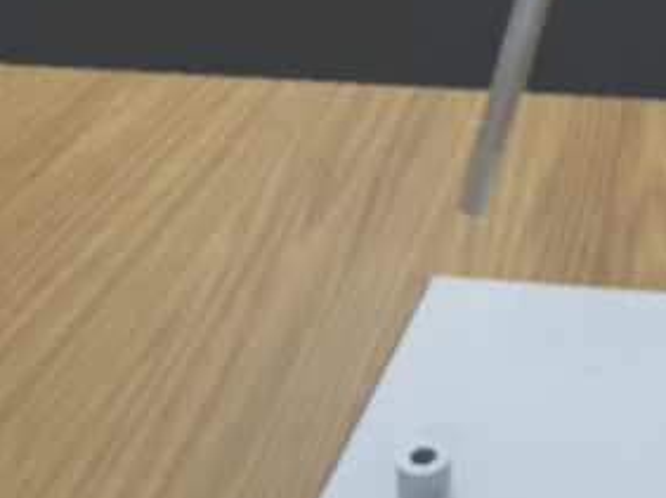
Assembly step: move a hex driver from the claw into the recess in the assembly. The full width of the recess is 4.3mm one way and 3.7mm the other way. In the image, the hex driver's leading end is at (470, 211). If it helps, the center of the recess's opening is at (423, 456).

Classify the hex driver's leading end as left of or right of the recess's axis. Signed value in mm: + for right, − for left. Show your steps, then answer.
Leading end at (470, 211), recess at (423, 456)
Gap along the axis ≈ 38.5 mm
Pushed straight in, it lands at (467, 457)
Its miss has a component of 44.6 px right
Scale that way ≈ 7.18 px/mm
Offset = 44.6 / 7.18 = 6.2 mm
So: 6.2

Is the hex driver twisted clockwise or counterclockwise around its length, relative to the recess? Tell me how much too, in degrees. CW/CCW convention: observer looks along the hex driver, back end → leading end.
Hard to tell from this view: somewhere between 4° clockwise and 26° counterclockwise. A closer look or another angle would help.

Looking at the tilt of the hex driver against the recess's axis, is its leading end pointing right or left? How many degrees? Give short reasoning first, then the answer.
Leading end at (470, 211)
20 mm back along its center line: (511, 72)
If it were straight, that would be at (472, 64)
The difference has a component of 38.9 px right
At about 8.1 px/mm, that's 38.9 / 8.1 = 4.8 mm
Its back end leans asin(4.8 / 20) = 14° that way, so its leading end points left
So: left, 14°

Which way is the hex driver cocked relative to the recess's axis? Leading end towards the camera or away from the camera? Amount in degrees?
away, 4°

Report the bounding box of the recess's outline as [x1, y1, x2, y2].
[408, 447, 437, 465]

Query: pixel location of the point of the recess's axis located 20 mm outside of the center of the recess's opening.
(422, 333)

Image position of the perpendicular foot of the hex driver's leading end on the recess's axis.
(422, 209)
